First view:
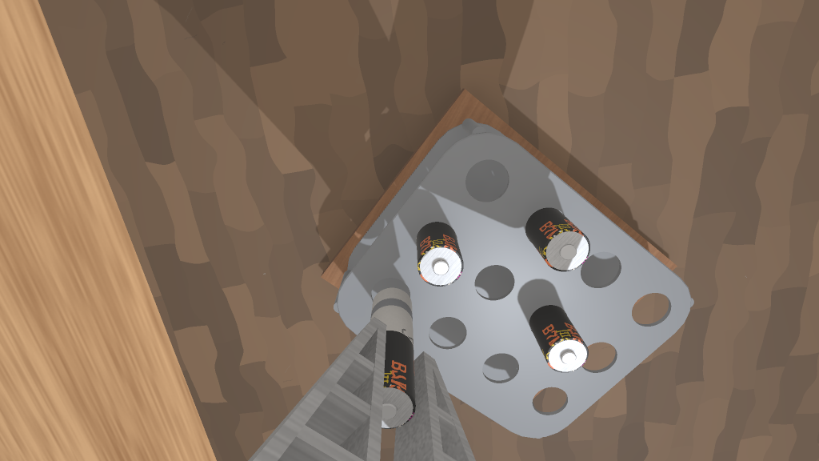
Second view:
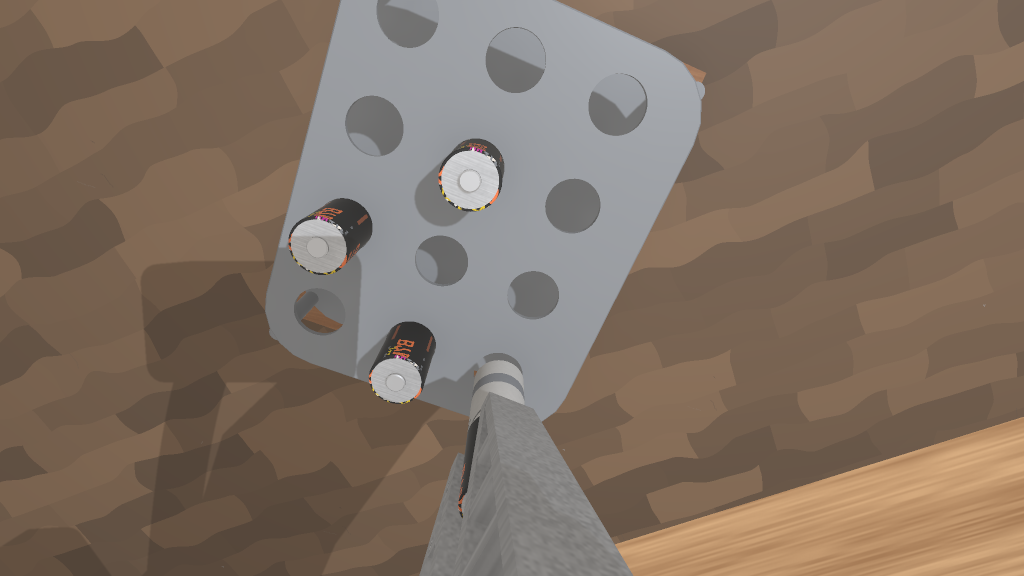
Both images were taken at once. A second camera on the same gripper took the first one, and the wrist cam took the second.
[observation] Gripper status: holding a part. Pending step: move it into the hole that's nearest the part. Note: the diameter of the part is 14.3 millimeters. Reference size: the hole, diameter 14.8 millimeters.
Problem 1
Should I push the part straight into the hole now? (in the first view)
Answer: Not yet. Move the part 0.8 mm left and 0.6 mm to the near side. Then guide it straight in.
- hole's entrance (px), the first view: (390, 295)
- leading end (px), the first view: (392, 304)
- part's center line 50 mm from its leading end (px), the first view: (387, 408)
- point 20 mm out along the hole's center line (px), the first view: (388, 325)
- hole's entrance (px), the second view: (498, 374)
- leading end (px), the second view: (498, 381)
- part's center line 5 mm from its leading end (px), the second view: (498, 390)
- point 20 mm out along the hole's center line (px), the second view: (496, 412)
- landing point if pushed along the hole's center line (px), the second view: (499, 371)
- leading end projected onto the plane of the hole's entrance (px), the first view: (392, 297)
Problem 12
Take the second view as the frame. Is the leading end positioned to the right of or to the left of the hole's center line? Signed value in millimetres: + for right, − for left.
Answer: 0.4
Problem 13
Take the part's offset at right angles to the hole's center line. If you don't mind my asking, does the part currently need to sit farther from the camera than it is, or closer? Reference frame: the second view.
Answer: farther
